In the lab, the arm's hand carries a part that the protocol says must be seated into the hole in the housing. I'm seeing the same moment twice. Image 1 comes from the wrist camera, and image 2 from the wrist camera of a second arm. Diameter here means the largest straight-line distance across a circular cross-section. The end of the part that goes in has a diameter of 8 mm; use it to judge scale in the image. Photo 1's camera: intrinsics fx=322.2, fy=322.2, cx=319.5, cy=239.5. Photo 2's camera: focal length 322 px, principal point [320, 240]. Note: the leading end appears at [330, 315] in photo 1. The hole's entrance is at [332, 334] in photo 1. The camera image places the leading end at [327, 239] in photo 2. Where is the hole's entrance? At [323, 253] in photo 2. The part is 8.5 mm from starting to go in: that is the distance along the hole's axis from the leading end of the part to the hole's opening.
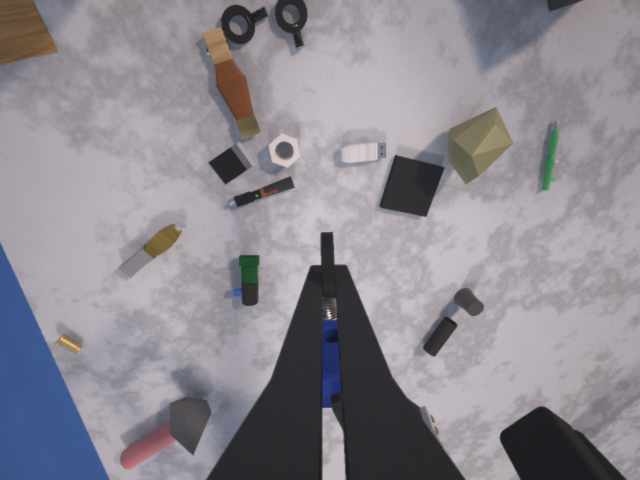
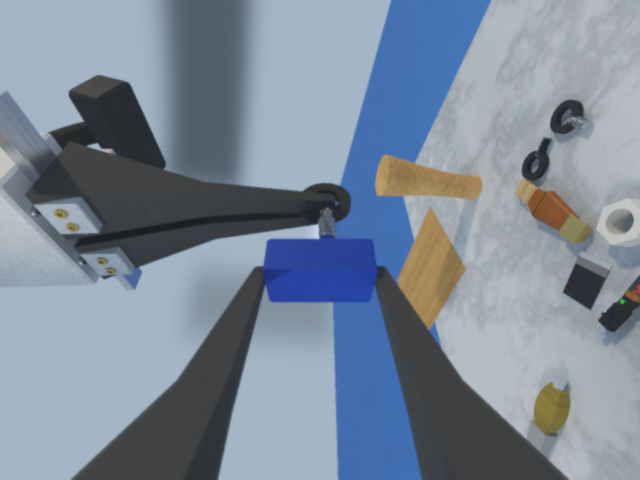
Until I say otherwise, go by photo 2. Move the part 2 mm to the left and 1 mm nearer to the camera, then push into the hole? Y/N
No. Swing the part's tail end 2° to the right, pivoting on its leading end. Then make that move, and guide it straight in.
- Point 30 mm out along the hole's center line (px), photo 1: [331, 272]
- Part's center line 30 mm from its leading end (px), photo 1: [327, 252]
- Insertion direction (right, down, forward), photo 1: [0.03, 0.92, 0.39]
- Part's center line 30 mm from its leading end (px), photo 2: [324, 195]
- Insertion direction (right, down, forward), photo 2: [0.00, 0.76, -0.65]
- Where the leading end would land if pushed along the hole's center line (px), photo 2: [328, 254]
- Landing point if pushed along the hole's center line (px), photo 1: [331, 331]

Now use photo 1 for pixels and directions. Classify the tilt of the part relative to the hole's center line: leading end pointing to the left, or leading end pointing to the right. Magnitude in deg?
Right, 1°

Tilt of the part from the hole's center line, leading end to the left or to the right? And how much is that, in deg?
Right, 1°

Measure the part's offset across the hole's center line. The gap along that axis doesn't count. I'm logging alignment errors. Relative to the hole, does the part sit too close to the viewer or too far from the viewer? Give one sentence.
It sits too far from the viewer.

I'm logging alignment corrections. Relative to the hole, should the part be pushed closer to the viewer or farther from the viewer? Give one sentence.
It should be pushed closer to the viewer.
